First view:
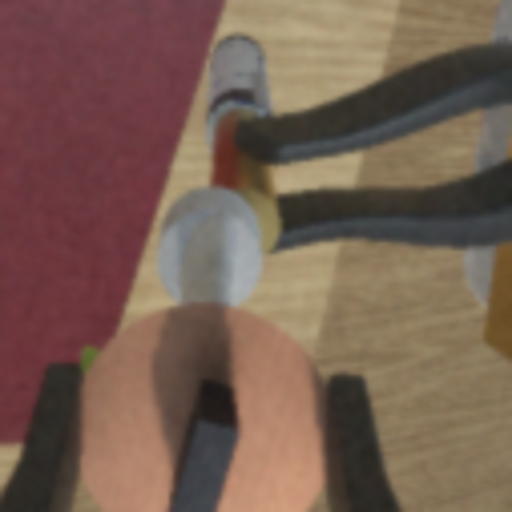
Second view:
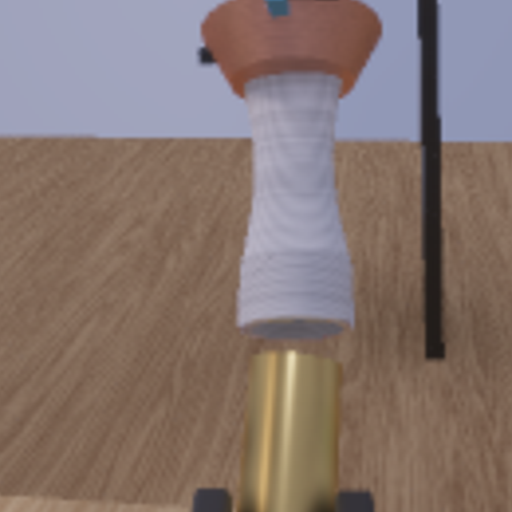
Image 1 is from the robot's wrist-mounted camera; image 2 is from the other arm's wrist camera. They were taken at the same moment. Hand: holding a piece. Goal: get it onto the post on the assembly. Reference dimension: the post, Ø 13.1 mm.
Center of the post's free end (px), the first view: [243, 225]
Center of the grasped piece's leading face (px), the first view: [210, 234]
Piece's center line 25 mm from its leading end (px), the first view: [207, 316]
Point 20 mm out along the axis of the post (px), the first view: [245, 274]
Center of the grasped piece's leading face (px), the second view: [296, 330]
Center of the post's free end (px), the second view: [295, 362]
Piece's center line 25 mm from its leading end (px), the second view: [293, 168]
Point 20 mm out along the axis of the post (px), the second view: [304, 222]
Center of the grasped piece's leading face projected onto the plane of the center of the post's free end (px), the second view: [294, 370]
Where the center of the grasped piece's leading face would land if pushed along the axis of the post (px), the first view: [210, 222]

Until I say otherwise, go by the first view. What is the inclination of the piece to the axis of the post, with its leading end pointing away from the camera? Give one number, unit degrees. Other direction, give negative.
-5

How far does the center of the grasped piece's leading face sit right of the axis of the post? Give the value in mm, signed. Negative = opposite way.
-6

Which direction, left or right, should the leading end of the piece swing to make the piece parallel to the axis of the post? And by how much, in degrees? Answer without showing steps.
0°

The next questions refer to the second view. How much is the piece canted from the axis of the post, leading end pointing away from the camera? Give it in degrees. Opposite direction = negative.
+1

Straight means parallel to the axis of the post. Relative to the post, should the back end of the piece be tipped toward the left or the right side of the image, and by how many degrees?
Toward the right side, 5 degrees

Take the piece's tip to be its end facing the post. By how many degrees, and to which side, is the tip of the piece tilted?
5° to the right
